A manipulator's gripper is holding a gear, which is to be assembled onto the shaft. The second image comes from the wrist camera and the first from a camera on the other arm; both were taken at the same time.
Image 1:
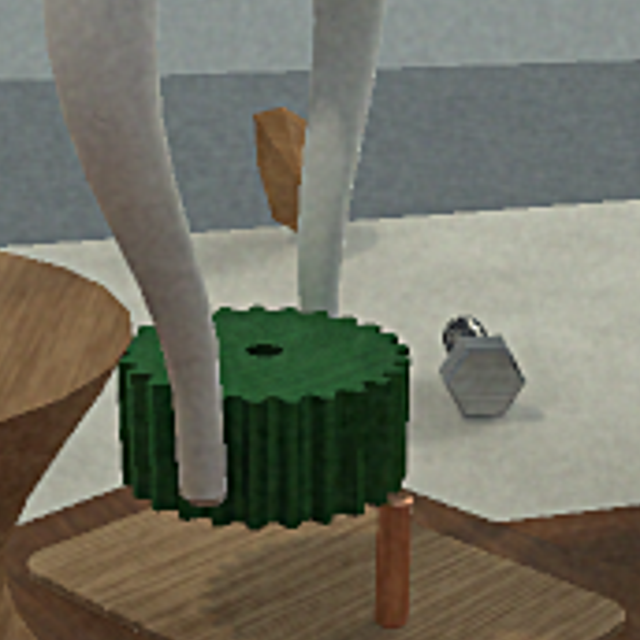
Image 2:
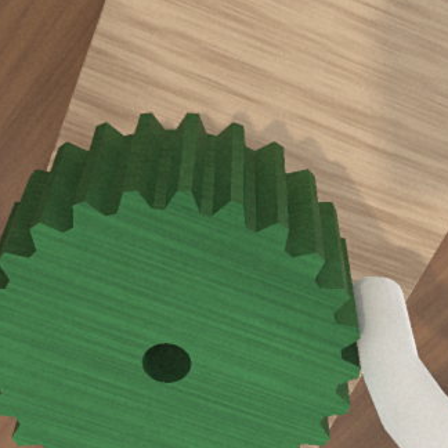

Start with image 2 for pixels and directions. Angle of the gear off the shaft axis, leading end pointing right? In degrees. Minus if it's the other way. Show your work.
Leading end at (176, 270)
20 mm back along its center line: (167, 356)
If it were straight, that would be at (167, 356)
The difference has a component of 0.1 px left
At about 8.09 px/mm, that's 0.1 / 8.09 = 0.0 mm
Its tail end leans asin(0.0 / 20) = 0° that way
So: 0
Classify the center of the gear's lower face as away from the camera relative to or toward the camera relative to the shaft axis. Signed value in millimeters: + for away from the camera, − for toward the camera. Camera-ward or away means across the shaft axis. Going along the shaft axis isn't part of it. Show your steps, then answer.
Image 2: leading end at (176, 270), shaft at (176, 400)
Image 1: leading end at (265, 470), shaft at (395, 495)
Let g be the gap along the axis, d the offset away from image 2's camera, and s the offset to the right in image 2
s ≈ -1.8 mm
In image 2 it looks -17.9 mm out along the axis: 0.63 g + 0.78 d + 0.01 s = -17.9
In image 1 it looks 3.6 mm out along the axis: 0.91 g - 0.17 d + 0.37 s = 3.6
Solving: g = 0.4 mm, d = -23.2 mm
So: -23.2
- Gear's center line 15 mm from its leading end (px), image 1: (264, 387)
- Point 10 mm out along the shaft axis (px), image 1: (396, 440)
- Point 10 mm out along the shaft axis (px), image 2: (172, 443)
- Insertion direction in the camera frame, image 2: [0.00, -0.55, 0.84]
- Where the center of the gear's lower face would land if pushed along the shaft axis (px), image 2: (176, 269)
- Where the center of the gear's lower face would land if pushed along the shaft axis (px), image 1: (265, 472)
